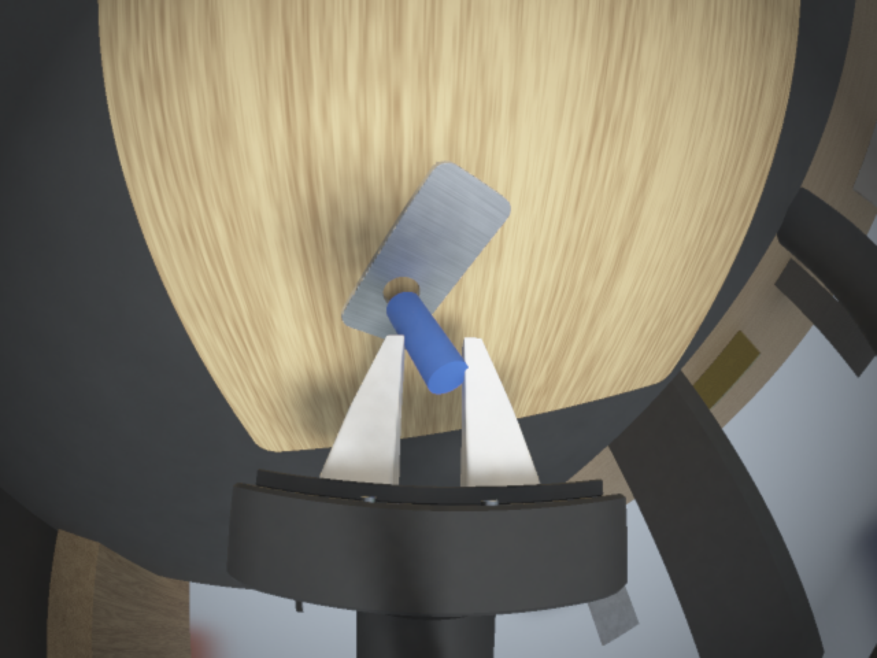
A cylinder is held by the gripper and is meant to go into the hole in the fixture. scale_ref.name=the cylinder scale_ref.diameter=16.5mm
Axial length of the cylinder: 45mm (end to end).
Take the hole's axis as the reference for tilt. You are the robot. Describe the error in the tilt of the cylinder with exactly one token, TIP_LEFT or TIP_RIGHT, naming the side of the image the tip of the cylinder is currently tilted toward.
TIP_LEFT
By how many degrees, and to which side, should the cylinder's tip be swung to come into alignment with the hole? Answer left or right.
13 degrees, right
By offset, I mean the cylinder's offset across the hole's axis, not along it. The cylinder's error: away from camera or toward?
Away from the camera.
